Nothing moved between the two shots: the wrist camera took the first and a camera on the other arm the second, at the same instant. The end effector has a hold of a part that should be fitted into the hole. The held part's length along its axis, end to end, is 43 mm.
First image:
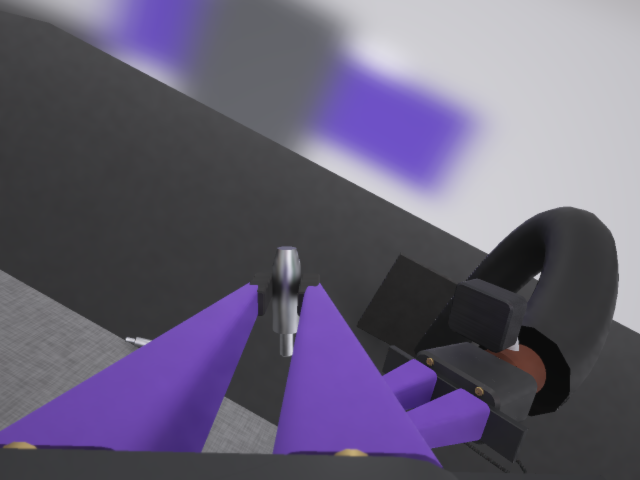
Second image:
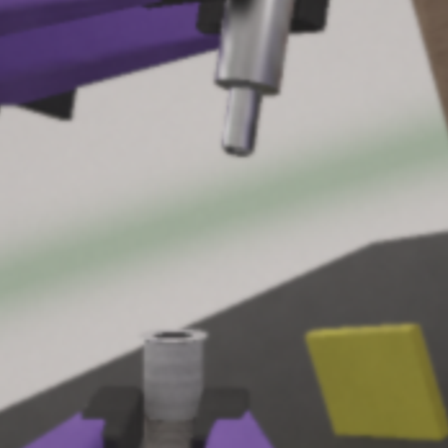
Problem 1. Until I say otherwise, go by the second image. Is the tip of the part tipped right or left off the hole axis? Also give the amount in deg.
left, 8.8°

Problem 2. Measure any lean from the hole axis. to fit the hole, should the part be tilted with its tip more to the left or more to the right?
right

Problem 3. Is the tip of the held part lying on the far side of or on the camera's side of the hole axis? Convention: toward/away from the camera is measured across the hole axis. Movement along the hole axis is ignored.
far side

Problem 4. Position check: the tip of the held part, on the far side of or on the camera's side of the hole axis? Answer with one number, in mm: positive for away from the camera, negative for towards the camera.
+13.3

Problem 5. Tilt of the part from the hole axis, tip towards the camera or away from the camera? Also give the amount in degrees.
towards, 8.9°

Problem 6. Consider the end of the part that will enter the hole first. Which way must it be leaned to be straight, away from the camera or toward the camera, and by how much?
Away from the camera, 8.9°
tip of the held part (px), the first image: [286, 354]
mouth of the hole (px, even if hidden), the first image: [312, 421]
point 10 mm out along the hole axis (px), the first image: [317, 399]
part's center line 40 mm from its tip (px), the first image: [286, 255]
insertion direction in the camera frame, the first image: [-0.23, 0.96, 0.17]
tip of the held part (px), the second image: [236, 154]
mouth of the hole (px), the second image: [172, 335]
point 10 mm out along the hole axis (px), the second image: [172, 270]
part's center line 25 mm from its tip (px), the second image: [259, 3]
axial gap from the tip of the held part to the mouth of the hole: 27.2 mm
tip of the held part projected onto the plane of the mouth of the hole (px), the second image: [236, 320]
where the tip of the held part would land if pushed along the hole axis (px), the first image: [272, 415]

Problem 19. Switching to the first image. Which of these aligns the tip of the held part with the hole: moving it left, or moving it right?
right
